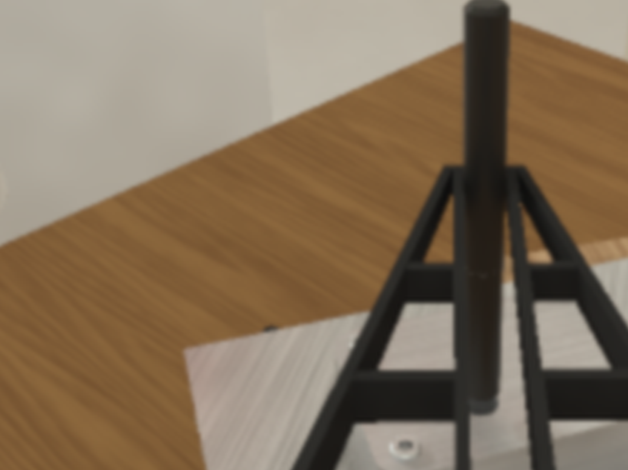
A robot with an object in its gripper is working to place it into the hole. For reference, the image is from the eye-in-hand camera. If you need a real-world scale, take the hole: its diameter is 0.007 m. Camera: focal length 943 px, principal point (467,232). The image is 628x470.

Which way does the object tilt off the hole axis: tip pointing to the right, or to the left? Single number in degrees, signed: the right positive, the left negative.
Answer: 2
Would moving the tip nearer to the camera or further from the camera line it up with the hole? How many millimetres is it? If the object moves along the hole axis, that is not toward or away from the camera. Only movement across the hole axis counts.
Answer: further, 2 mm
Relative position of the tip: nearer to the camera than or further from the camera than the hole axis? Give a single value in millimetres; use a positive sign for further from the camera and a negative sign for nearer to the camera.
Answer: -2
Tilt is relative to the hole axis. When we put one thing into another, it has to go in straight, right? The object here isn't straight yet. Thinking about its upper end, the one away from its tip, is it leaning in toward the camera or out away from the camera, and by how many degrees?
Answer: Out away from the camera, 2 degrees.
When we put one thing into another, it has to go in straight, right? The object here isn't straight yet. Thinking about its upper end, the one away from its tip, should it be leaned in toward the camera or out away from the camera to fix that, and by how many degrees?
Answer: In toward the camera, 2 degrees.
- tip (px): (482,391)
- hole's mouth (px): (480,402)
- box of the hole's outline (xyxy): [461, 389, 498, 416]
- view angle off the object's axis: 48 deg
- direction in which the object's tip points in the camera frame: [0.00, 0.84, 0.54]
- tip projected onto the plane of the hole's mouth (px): (480,410)
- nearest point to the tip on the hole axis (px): (481,384)
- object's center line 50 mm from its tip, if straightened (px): (498,151)
